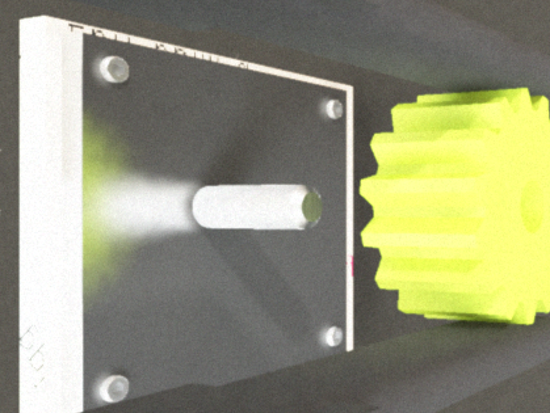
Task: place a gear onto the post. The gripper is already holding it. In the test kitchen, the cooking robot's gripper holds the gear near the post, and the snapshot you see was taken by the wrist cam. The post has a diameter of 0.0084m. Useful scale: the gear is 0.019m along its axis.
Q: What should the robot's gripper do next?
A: It's lined up and straight, so guide it straight on.
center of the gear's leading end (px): [431, 206]
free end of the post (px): [312, 206]
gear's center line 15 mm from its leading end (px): [508, 206]
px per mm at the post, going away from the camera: 3.8
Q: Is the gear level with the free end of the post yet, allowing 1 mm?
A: no
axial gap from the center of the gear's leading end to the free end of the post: 26.3 mm
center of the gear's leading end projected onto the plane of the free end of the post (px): [311, 206]
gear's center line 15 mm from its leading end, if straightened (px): [508, 206]
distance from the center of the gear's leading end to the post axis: 0.1 mm
